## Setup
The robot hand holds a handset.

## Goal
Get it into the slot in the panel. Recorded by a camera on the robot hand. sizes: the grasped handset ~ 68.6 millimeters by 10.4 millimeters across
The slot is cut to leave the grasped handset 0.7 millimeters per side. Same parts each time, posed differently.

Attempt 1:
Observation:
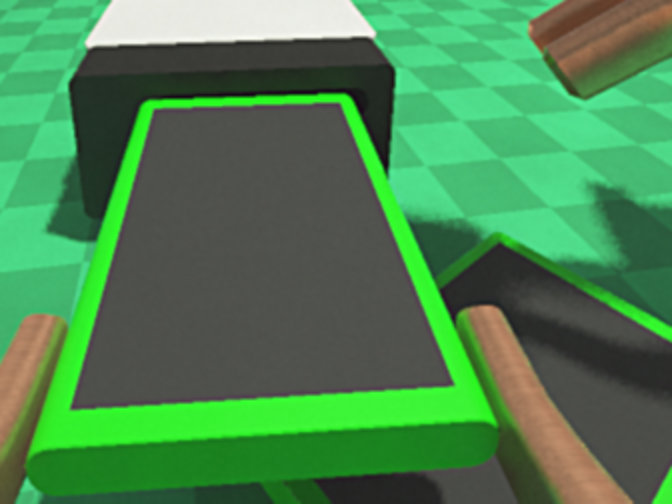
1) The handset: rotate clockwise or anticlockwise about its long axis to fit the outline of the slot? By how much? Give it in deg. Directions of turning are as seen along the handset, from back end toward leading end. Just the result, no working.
0°
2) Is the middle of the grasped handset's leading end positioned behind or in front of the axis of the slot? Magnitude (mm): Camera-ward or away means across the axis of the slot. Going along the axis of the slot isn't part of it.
in front, 1 mm
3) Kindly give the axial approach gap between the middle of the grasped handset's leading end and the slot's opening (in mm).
2 mm

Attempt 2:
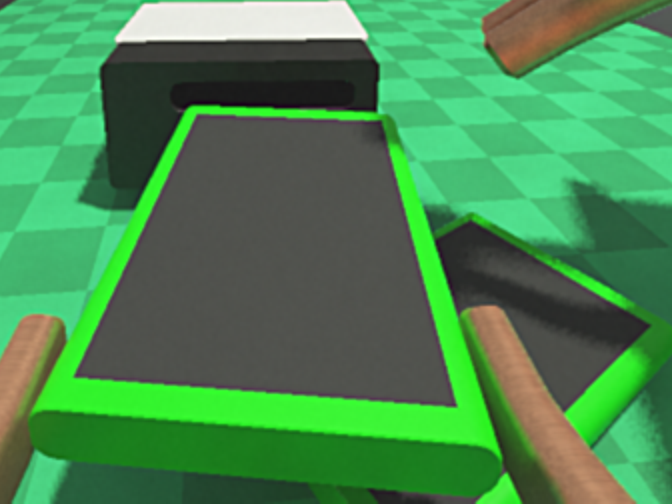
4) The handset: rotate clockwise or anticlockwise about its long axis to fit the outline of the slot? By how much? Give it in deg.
anticlockwise, 1°
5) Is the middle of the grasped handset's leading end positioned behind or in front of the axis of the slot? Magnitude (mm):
in front, 2 mm
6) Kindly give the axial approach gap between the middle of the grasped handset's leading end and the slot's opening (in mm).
30 mm

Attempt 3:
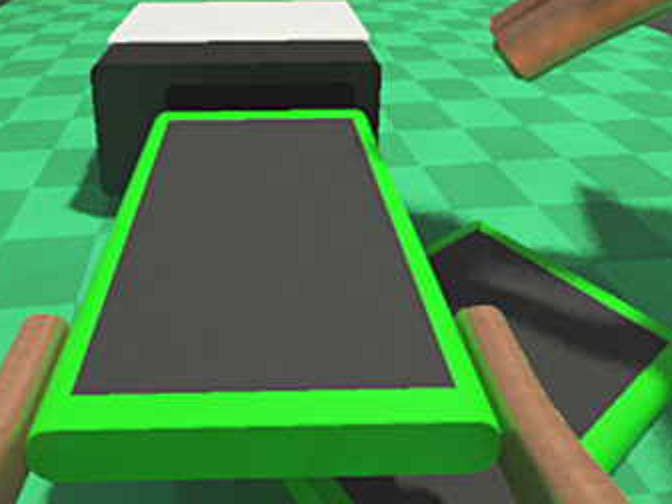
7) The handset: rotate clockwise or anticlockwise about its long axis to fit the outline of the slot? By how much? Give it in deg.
0°
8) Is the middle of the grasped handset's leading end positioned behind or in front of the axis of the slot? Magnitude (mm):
0 mm
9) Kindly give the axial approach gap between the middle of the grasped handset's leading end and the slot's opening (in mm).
22 mm

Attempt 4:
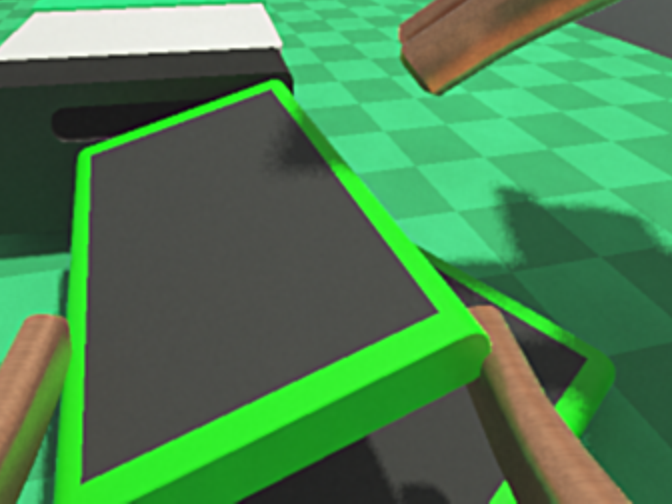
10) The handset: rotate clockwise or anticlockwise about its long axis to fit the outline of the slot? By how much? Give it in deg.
clockwise, 14°
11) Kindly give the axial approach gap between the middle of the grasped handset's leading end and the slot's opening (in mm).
7 mm

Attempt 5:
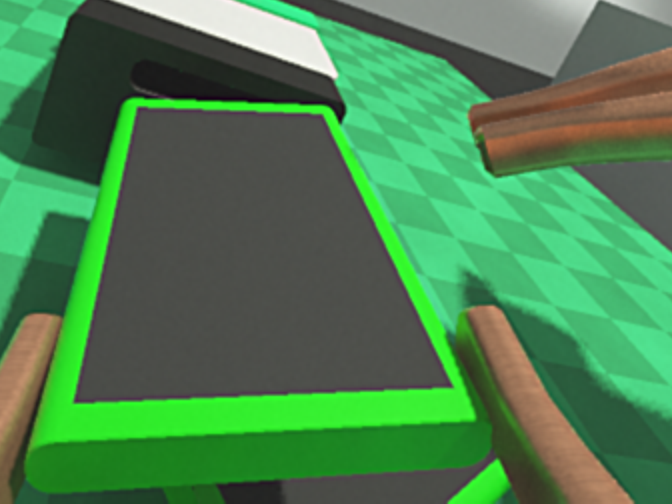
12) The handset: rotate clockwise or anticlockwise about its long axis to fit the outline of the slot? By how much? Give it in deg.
clockwise, 16°
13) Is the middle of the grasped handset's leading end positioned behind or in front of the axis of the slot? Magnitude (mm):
in front, 5 mm
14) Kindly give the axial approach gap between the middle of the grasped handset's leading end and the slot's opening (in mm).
22 mm

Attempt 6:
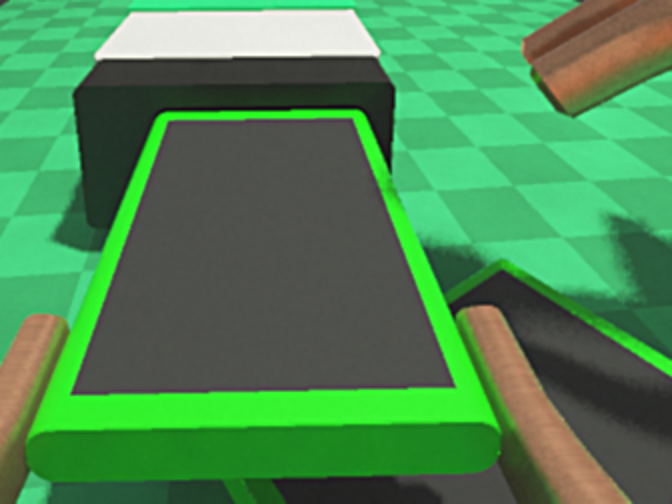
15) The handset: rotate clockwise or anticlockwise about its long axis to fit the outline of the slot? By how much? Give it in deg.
0°
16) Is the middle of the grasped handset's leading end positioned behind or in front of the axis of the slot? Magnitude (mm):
0 mm
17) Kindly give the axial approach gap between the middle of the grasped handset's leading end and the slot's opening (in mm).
2 mm

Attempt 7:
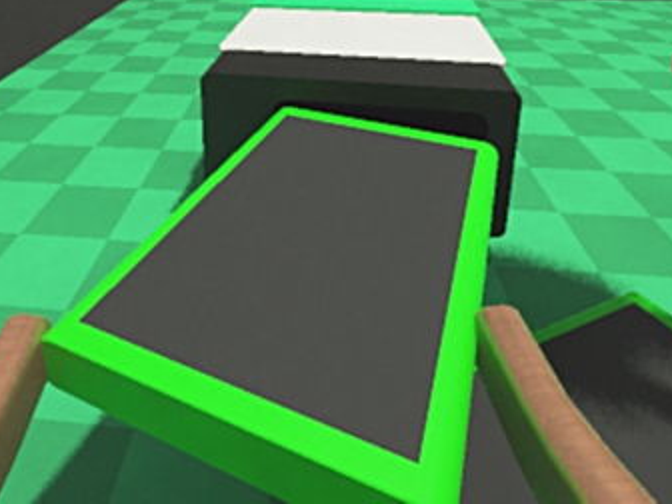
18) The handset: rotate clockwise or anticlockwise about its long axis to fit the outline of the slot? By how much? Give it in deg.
0°
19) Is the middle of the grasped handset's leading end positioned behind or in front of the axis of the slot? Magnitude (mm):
0 mm
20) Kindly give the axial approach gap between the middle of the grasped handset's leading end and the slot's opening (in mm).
11 mm

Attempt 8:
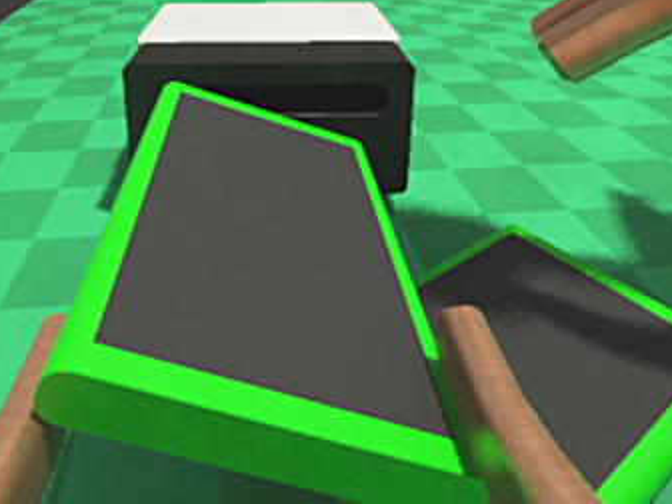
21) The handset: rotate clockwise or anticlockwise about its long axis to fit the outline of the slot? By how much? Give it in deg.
anticlockwise, 20°
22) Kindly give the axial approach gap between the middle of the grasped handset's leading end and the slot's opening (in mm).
21 mm
